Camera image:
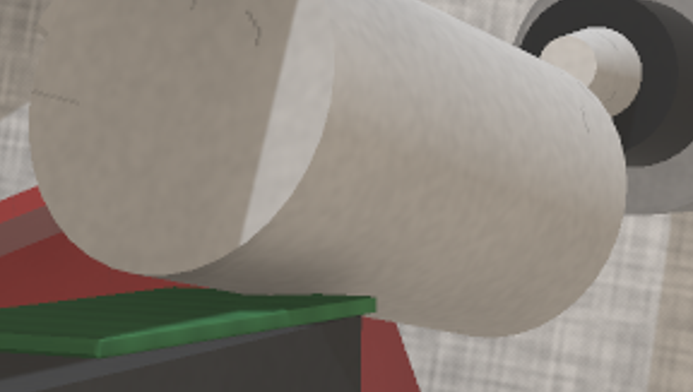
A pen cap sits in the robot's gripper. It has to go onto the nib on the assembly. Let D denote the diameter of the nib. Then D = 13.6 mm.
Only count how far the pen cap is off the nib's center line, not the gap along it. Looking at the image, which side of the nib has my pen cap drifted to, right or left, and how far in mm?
Left, 1.2 mm
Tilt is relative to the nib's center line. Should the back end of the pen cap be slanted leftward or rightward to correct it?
It should be slanted rightward.
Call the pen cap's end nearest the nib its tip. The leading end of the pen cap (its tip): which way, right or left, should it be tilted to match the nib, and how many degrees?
Left, 14°
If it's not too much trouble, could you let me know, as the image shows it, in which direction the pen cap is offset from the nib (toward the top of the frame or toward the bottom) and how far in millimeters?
Toward the bottom of the frame, 8.9 mm
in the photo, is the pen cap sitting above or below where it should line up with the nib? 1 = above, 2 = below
2
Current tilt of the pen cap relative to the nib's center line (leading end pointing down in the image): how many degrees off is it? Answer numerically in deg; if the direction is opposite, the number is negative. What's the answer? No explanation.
10
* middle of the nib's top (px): x=567, y=65
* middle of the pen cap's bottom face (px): x=501, y=196
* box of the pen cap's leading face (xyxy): [381, 61, 628, 337]
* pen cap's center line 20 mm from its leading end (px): x=308, y=133
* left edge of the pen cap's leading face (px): x=381, y=202
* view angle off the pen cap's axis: 32°
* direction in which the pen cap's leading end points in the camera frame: [0.36, 0.21, 0.91]
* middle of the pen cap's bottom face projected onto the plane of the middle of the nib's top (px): x=549, y=195
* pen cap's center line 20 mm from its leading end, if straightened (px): x=391, y=199
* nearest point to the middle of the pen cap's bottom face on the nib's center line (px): x=521, y=53
